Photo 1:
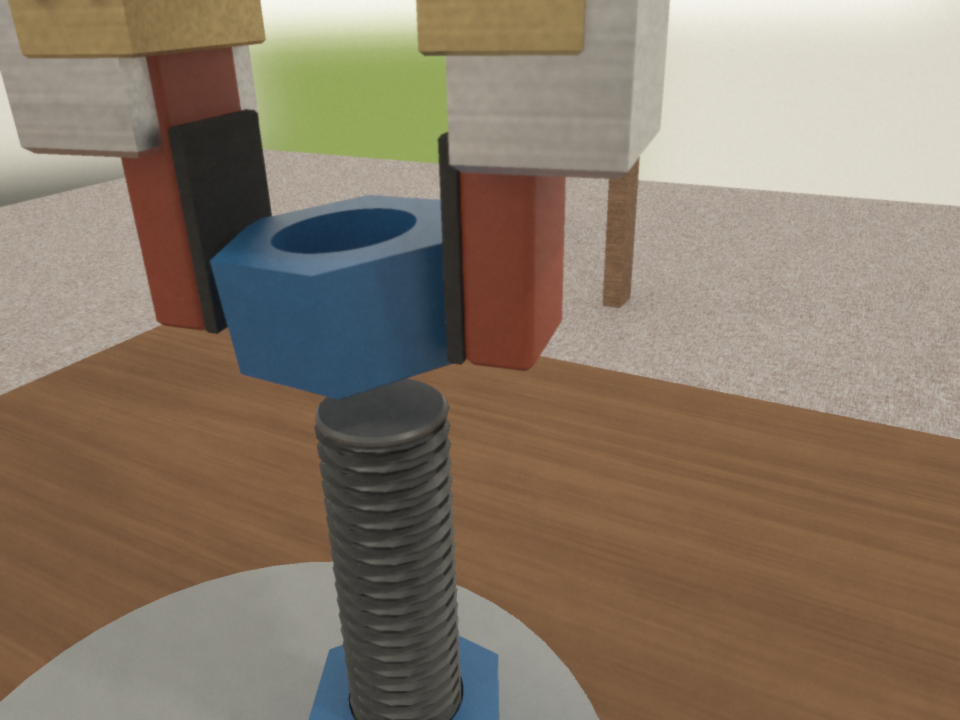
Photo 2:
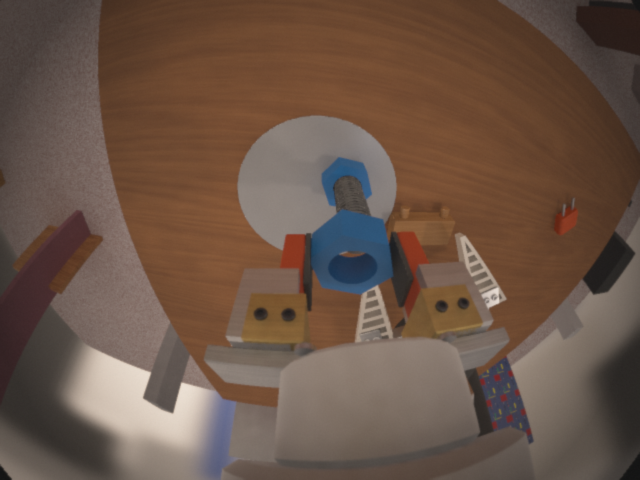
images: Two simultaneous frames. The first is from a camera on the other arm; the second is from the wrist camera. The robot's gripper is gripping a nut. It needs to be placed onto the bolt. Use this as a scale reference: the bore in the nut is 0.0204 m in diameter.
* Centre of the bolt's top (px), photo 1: (381, 405)
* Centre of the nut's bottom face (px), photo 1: (364, 339)
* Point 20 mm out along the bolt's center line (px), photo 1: (369, 273)
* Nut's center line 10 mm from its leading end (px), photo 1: (353, 276)
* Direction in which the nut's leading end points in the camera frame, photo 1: [0.11, 0.89, 0.45]
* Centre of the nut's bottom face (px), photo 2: (351, 241)
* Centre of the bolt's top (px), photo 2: (358, 240)
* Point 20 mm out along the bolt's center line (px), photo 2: (364, 269)
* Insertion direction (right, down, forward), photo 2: [0.01, -0.60, 0.80]
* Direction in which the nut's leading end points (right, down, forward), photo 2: [0.08, -0.63, 0.77]
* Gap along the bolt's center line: 7 mm
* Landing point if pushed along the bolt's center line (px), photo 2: (350, 231)
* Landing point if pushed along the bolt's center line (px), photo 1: (368, 384)
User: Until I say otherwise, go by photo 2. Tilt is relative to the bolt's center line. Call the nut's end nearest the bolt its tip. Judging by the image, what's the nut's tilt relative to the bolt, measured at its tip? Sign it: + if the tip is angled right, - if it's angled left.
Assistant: 4°
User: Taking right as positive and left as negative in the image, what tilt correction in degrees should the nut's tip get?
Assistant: -4°
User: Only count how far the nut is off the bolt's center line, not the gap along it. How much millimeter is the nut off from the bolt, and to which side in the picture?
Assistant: 3 mm to the left
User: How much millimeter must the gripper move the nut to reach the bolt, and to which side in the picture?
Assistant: 3 mm to the right
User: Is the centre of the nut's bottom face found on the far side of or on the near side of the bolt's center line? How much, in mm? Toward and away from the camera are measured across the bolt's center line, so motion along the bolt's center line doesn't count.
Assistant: Near side, 7 mm
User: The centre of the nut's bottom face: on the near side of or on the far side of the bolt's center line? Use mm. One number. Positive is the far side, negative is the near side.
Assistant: -7
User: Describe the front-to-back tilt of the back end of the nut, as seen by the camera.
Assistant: Leaning away from the camera
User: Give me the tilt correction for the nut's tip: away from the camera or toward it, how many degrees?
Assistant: Away from the camera, 2°
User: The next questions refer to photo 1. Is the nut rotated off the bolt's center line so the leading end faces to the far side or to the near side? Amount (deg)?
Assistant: 0 deg
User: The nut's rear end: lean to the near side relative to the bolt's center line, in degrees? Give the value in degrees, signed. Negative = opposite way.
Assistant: 0
